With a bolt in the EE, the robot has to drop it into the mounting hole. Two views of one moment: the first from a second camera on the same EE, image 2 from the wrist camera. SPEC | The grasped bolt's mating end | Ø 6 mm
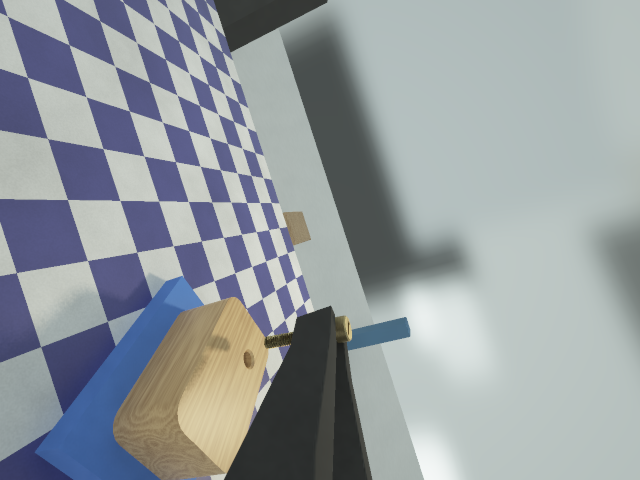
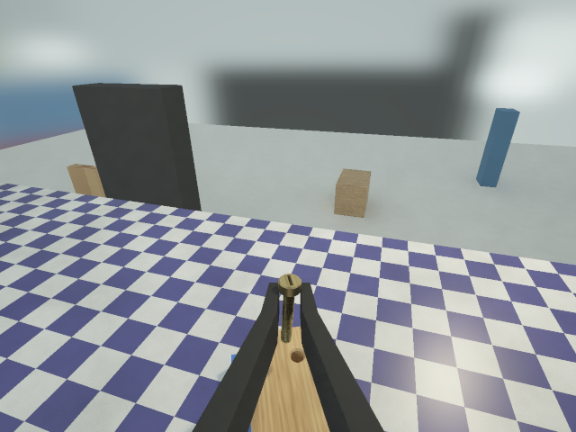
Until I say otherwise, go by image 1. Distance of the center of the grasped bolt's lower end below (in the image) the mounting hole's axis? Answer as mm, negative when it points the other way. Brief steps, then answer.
Tip at x=266, y=342, mounting hole at x=249, y=359
Gap along the axis ≈ 12.5 mm
Pushed straight in, it lands at x=243, y=348
Its miss has a component of 11.8 px toward the top of the picture
Scale that way ≈ 2.14 px/mm
Offset = 11.8 / 2.14 = 5.5 mm
Answer: -5.5

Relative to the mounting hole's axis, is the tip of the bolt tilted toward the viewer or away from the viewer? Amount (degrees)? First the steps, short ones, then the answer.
Tip at x=266, y=342
30 mm back along its center line: x=326, y=332
If it were straight, that would be at x=324, y=328
The difference has a component of 0.8 px away from the viewer
At about 0.73 px/mm, that's 0.8 / 0.73 = 1.1 mm
Its tail end leans asin(1.1 / 30) = 2° that way, so its tip points toward the viewer
Answer: 2° toward

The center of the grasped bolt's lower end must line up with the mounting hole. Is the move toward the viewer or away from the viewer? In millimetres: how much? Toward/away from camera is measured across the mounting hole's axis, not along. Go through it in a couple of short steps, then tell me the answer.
Image 1: tip at x=266, y=342, mounting hole at x=249, y=359
Image 2: tip at x=285, y=339, mounting hole at x=297, y=355
Let g be the gap along the axis, d the offset away from image 1's camera, and s the offset downward in image 1
s ≈ -5.5 mm
In image 1 it looks 9.0 mm out along the axis: 0.85 g + 0.53 d + 0.01 s = 9.0
In image 2 it looks -6.3 mm across the axis (right is positive): 0.53 d + 0.85 s = -6.3
Solving: g = 12.6 mm, d = -3.1 mm
Answer: 3.1 mm away

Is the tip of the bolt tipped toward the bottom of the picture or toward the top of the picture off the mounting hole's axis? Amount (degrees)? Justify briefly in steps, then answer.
Tip at x=266, y=342
30 mm back along its center line: x=326, y=332
If it were straight, that would be at x=324, y=328
The difference has a component of 3.5 px toward the bottom of the picture
At about 2.29 px/mm, that's 3.5 / 2.29 = 1.5 mm
Its tail end leans asin(1.5 / 30) = 3° that way, so its tip points toward the top of the picture
Answer: 3° up
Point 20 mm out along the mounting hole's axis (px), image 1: x=285, y=350
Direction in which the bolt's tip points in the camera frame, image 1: [-0.94, 0.24, 0.25]
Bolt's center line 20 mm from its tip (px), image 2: x=287, y=311
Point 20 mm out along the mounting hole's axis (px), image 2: x=297, y=329
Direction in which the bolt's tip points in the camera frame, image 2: [-0.06, 0.89, 0.45]
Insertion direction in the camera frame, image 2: [0.01, 0.89, 0.46]
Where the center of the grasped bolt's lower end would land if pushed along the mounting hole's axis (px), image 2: x=286, y=354
